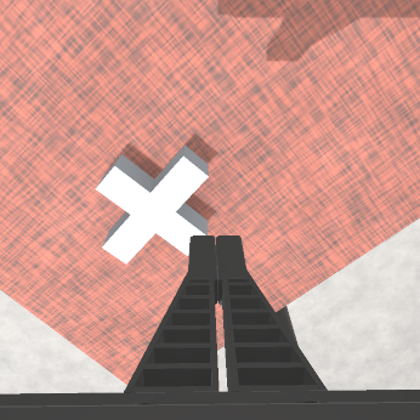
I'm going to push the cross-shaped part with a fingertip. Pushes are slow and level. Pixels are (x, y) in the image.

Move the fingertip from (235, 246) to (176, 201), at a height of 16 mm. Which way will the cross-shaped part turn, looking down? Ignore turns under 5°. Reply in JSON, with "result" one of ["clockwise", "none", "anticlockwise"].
{"result": "anticlockwise"}
